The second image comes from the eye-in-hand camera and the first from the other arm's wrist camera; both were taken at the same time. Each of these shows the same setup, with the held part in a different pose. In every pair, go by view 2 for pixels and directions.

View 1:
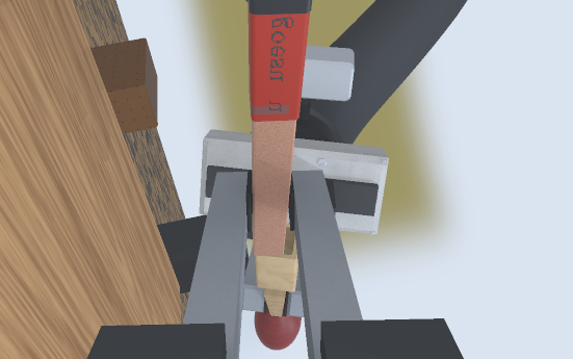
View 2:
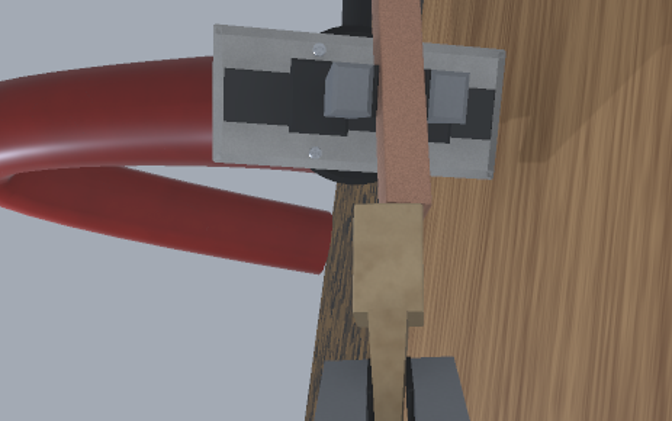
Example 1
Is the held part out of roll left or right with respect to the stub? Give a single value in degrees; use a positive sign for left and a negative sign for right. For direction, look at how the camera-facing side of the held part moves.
+13
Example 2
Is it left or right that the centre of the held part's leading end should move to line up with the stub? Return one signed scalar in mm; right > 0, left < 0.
+3
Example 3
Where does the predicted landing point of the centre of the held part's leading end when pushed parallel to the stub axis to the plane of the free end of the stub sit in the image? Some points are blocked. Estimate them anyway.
[389, 209]
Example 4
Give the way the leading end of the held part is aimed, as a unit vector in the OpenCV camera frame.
[0.00, -0.97, 0.22]

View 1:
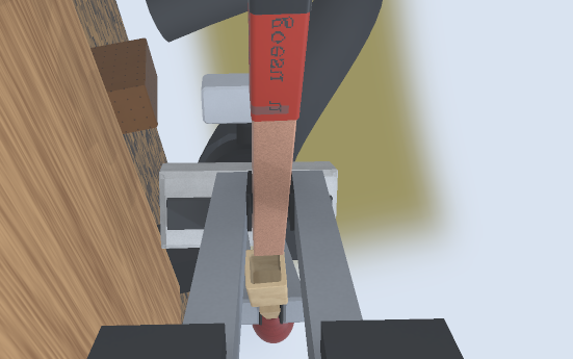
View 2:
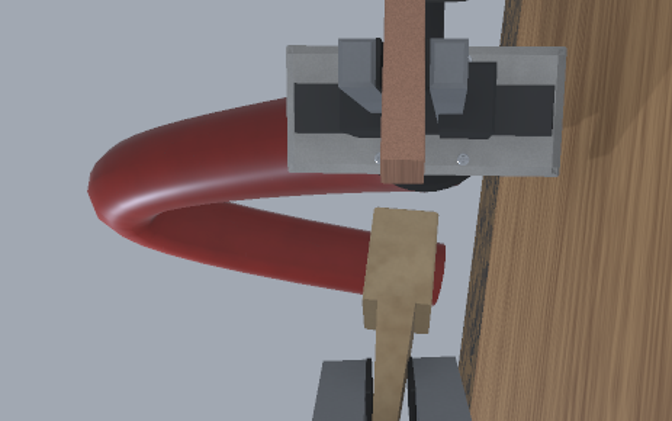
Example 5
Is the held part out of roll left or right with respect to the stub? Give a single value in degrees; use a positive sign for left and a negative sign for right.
0
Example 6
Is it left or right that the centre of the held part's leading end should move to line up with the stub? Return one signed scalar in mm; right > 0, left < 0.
-1
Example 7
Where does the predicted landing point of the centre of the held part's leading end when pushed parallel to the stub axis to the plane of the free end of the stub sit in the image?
[406, 180]
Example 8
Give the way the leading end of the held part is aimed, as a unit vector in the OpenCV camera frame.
[0.09, -0.89, 0.44]

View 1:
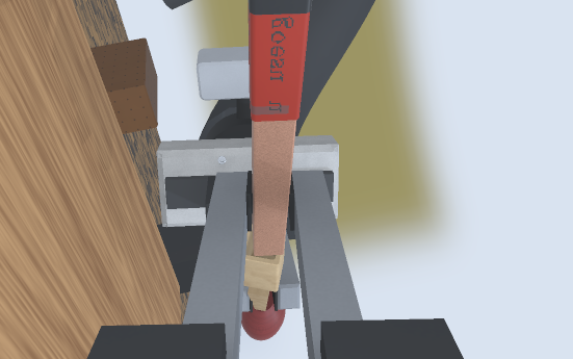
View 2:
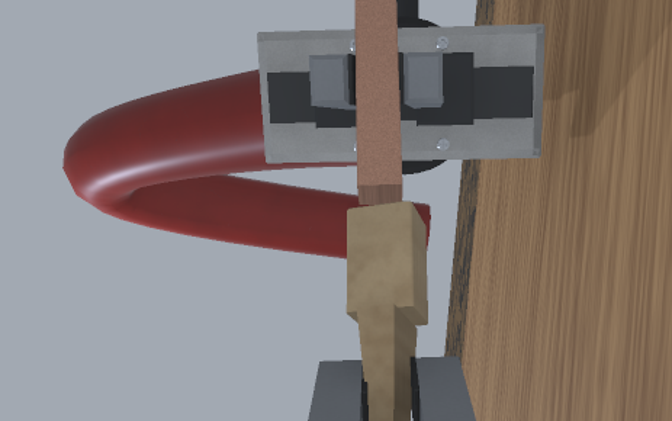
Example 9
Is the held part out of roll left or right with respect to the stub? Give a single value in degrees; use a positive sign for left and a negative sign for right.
+15
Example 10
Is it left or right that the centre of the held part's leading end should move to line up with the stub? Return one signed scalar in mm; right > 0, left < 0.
-1
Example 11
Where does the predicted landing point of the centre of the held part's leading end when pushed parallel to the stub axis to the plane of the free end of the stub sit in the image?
[386, 188]
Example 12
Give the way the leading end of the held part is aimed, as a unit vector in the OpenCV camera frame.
[-0.02, -0.96, 0.28]

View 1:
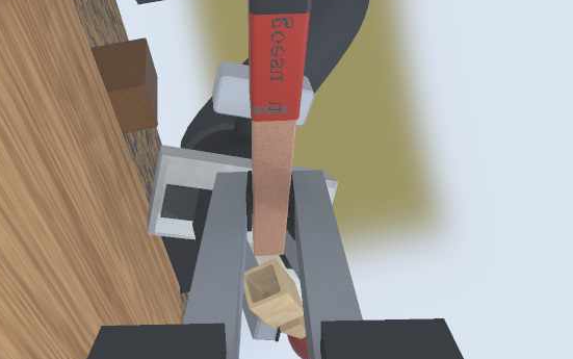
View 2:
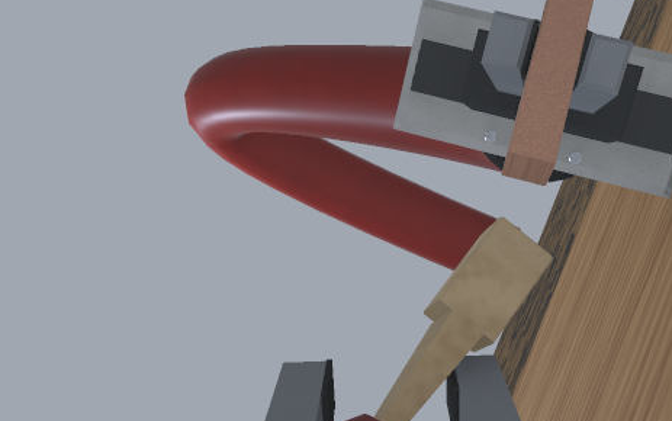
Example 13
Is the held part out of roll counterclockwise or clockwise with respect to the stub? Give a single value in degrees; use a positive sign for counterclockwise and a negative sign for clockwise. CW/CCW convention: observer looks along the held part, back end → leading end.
-12
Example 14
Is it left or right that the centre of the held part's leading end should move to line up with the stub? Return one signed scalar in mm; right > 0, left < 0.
-1
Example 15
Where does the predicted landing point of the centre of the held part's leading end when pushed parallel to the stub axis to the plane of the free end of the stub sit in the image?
[529, 191]
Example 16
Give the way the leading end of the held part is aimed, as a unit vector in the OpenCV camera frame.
[0.58, -0.77, 0.27]

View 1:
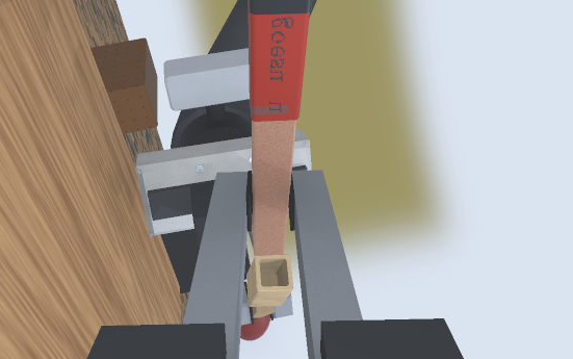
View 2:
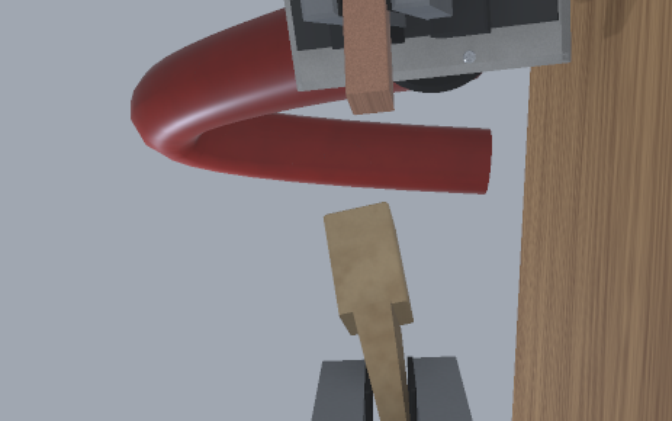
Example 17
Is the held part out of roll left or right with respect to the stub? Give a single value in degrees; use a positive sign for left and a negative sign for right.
-1
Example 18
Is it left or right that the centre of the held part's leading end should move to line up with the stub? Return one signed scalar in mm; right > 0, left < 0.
+3
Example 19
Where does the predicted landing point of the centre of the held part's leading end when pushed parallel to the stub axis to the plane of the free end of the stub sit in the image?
[355, 99]
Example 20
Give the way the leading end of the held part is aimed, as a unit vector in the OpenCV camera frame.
[-0.18, -0.93, 0.33]

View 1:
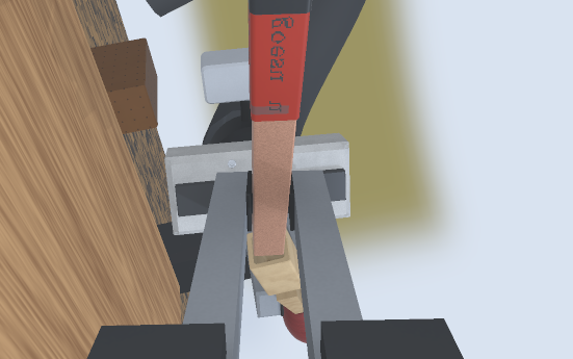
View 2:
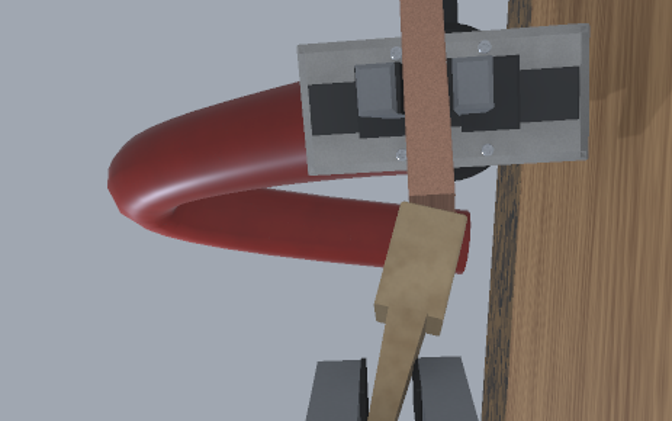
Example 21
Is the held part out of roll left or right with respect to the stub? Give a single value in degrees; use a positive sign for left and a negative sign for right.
-3
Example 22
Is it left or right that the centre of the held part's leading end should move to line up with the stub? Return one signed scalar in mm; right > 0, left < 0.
0
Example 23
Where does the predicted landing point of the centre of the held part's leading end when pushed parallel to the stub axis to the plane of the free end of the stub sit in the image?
[432, 204]
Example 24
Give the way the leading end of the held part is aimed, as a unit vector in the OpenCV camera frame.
[0.24, -0.94, 0.25]
